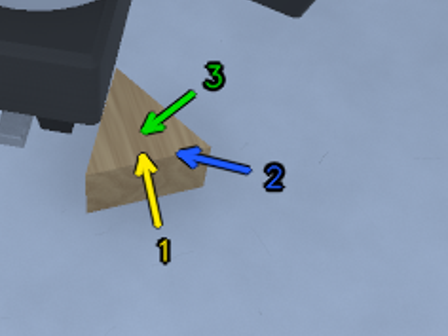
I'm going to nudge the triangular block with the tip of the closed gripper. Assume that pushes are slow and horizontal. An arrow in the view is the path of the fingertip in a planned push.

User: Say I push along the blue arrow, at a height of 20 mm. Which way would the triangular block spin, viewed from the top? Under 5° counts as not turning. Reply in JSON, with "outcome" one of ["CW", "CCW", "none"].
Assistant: {"outcome": "none"}
